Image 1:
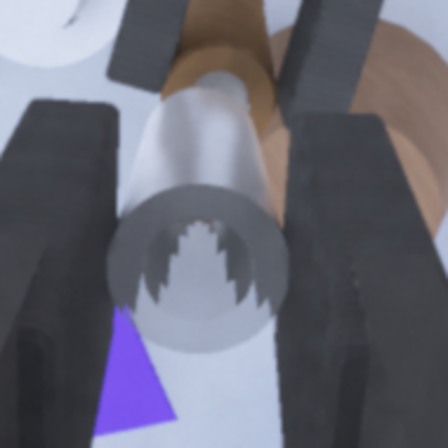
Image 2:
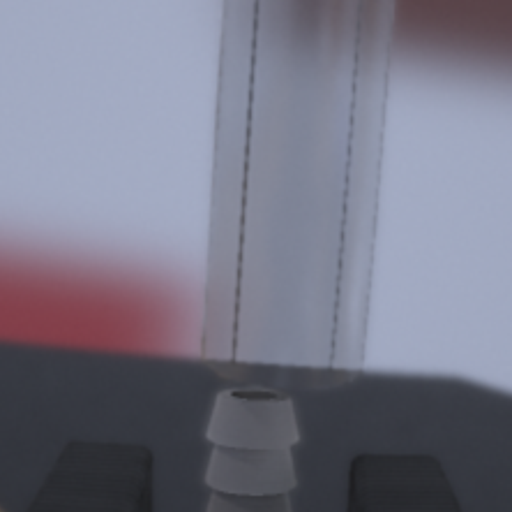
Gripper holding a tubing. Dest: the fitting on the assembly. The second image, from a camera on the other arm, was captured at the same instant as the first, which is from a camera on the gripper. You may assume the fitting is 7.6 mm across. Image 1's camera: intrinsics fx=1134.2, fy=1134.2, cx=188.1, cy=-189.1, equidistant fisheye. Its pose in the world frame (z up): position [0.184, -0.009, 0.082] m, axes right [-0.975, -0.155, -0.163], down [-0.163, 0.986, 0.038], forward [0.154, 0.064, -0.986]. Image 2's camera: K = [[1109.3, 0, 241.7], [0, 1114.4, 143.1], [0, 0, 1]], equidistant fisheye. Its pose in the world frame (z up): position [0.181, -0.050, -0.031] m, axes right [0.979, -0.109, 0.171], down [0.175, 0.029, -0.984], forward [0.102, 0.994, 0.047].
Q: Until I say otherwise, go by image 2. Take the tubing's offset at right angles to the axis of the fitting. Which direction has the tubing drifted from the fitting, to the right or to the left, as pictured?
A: It has drifted to the right.

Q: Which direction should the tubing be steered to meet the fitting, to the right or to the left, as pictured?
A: It should be steered to the left.

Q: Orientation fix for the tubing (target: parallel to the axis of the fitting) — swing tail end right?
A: no

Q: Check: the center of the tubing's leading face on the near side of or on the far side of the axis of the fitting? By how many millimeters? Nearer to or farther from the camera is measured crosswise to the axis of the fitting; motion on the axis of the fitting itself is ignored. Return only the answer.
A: 0 mm

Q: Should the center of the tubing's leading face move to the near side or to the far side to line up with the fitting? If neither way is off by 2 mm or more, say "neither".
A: neither

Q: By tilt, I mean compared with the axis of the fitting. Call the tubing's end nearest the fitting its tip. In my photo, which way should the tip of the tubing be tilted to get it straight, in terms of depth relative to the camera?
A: Toward the camera
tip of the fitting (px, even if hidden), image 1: (218, 136)
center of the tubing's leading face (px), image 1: (199, 142)
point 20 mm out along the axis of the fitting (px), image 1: (217, 201)
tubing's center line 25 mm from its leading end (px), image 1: (199, 189)
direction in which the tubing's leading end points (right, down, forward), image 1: [0.01, 0.11, 0.99]
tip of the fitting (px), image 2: (254, 394)
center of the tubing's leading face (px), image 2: (282, 363)
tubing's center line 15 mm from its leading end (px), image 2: (296, 178)
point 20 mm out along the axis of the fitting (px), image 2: (264, 144)
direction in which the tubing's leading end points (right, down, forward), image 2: [-0.06, 0.99, 0.13]
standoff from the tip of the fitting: 3 mm
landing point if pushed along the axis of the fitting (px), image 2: (280, 394)
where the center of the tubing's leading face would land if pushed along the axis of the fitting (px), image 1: (200, 135)

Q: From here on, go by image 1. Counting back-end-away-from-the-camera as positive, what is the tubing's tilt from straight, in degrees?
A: -10 degrees
